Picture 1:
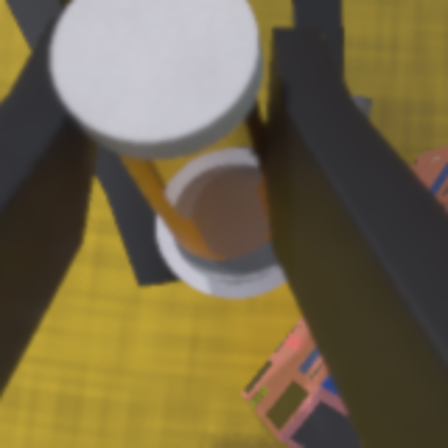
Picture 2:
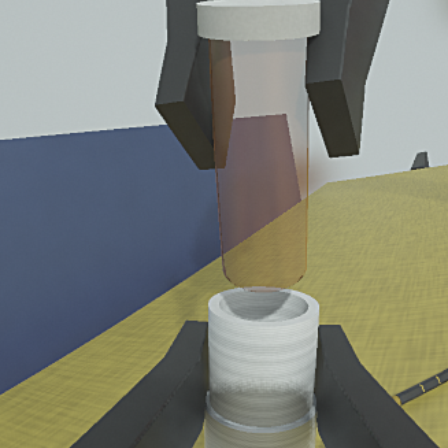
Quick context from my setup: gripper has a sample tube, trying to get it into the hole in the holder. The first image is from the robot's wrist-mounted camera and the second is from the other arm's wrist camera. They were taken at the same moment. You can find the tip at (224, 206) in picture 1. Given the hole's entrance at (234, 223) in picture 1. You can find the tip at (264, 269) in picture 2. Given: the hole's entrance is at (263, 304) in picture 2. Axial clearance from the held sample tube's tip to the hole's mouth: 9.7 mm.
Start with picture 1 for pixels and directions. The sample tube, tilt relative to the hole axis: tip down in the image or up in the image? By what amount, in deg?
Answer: 18.5° down

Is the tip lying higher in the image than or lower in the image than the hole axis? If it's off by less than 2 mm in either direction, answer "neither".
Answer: Higher

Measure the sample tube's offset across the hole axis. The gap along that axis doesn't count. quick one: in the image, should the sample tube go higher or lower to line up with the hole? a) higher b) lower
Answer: b
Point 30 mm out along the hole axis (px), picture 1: (214, 230)
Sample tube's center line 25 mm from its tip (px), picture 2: (261, 167)
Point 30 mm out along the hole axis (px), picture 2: (267, 178)
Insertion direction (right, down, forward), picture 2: [-0.03, 1.00, 0.00]
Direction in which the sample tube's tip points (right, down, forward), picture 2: [0.01, 0.95, 0.32]
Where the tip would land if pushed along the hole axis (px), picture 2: (263, 309)
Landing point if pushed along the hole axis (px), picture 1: (230, 205)

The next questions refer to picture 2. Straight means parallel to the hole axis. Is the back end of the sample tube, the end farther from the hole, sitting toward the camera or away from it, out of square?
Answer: Toward the camera

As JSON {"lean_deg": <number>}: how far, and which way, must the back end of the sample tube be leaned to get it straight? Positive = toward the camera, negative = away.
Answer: {"lean_deg": -18.4}
